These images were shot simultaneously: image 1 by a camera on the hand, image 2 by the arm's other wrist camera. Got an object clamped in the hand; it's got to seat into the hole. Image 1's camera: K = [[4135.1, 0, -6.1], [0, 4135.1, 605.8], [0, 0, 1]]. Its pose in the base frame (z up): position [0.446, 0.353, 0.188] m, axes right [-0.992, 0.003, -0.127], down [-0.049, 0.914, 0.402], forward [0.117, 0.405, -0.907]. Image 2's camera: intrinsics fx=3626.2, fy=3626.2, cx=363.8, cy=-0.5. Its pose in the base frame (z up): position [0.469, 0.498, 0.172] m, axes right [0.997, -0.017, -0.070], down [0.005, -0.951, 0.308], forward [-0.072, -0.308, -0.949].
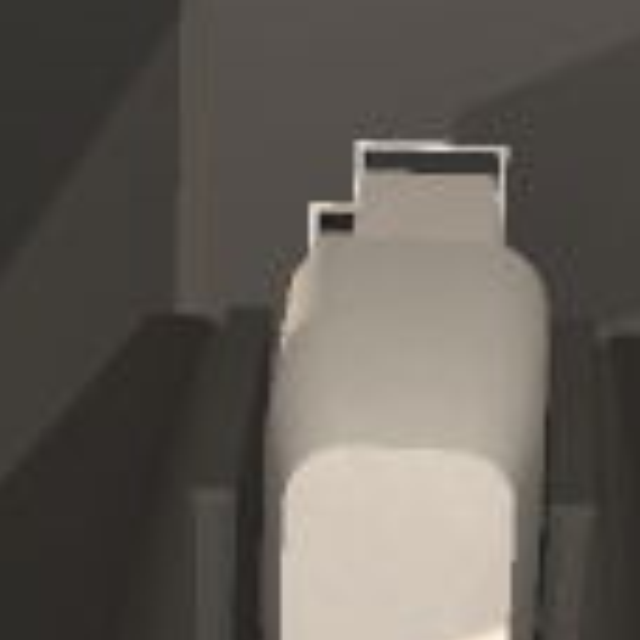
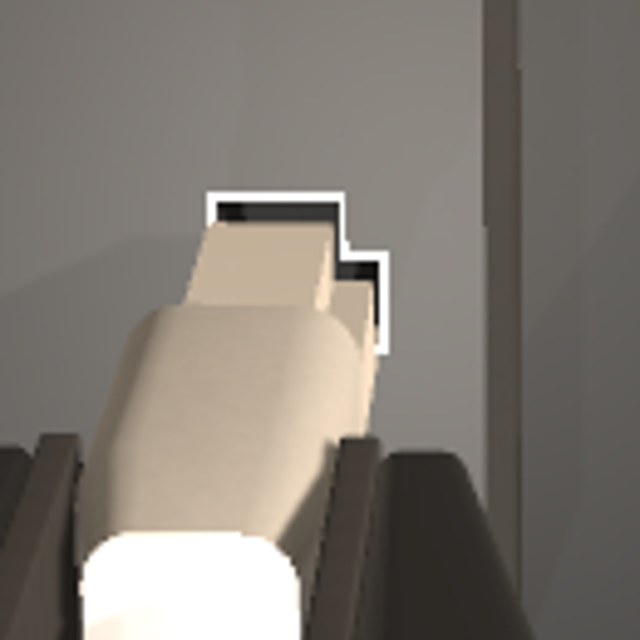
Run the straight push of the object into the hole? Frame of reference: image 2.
Yes. It's lined up and straight, so push it straight in.
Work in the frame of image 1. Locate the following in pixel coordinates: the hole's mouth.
[426, 262]
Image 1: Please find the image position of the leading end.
[424, 283]
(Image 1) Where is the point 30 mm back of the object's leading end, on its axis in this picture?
[402, 513]
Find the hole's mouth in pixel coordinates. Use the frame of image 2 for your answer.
[278, 300]
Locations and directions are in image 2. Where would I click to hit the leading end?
[273, 322]
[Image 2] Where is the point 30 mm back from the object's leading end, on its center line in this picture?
[211, 578]
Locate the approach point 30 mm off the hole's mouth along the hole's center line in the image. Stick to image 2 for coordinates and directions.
[219, 549]
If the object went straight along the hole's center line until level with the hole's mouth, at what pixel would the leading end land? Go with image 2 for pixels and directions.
[278, 300]
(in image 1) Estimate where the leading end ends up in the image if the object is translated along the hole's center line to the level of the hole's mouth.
[426, 263]
